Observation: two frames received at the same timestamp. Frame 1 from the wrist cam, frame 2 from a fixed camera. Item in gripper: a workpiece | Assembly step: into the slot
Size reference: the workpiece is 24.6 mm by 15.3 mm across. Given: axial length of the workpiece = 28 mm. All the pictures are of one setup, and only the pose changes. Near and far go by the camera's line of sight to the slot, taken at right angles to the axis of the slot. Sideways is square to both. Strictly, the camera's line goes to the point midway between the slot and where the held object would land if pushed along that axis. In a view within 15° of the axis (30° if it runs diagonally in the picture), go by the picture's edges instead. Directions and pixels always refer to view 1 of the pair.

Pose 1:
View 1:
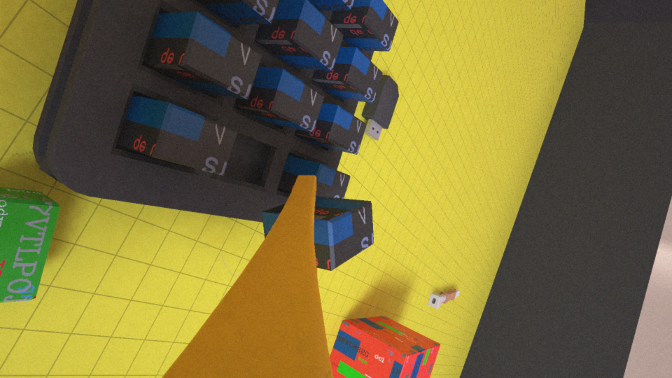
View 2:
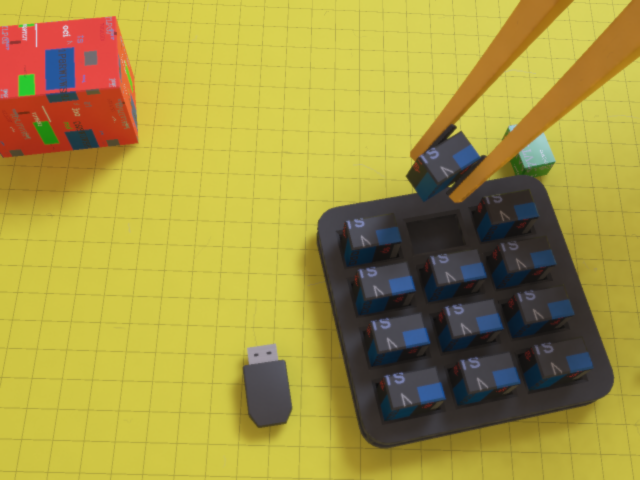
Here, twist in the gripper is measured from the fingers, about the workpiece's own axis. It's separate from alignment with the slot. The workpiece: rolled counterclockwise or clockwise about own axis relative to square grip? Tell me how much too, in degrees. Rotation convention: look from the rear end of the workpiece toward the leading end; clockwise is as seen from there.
Clockwise, 6 degrees
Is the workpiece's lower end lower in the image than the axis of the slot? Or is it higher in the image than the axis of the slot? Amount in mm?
Lower, 17.6 mm
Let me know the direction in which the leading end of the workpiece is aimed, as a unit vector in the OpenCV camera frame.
[-0.82, -0.06, 0.57]
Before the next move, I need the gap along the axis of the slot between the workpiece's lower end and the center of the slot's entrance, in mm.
27.2 mm

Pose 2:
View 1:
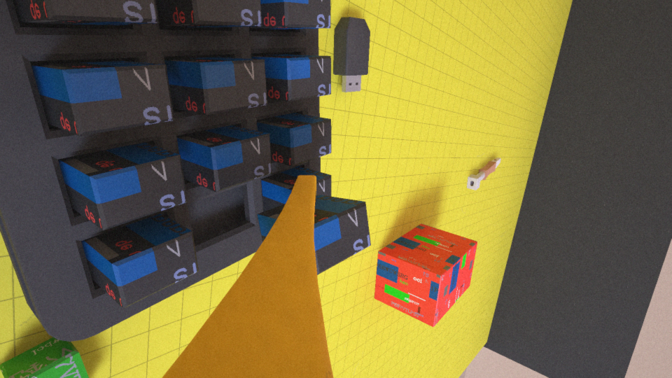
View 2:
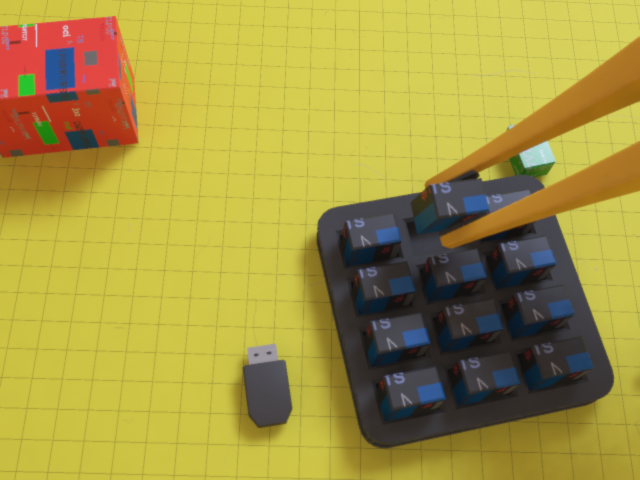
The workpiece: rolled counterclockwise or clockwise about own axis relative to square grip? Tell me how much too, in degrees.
Counterclockwise, 1 degree
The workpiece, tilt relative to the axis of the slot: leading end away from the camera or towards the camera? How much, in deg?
Away, 12 degrees
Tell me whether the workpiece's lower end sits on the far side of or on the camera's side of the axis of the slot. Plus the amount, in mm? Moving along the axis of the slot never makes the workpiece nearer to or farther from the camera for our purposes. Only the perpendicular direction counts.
Far side, 2.6 mm
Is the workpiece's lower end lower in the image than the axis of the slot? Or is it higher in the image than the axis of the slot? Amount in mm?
Higher, 6.9 mm
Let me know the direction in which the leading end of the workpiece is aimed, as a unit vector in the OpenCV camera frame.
[-0.69, -0.09, 0.72]
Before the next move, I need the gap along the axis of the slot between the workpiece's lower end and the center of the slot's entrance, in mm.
30.7 mm

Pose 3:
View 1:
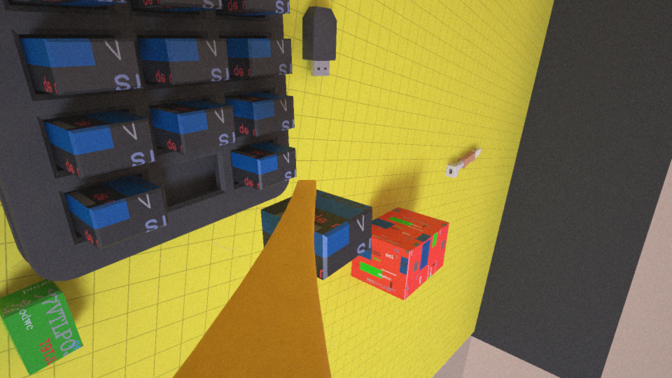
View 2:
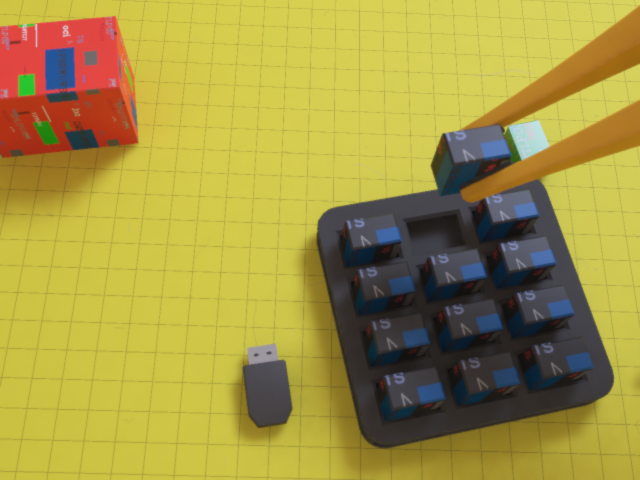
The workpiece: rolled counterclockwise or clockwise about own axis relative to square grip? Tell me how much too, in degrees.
0 degrees
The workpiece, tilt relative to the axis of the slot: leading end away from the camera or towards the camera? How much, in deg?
0 degrees
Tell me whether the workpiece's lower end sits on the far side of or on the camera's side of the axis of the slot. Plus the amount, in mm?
0.0 mm
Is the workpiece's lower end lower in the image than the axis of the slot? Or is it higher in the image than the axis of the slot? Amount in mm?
0.0 mm
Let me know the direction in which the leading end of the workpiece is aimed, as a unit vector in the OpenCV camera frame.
[-0.77, -0.23, 0.59]
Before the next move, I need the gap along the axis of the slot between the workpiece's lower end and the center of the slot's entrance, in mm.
59.2 mm
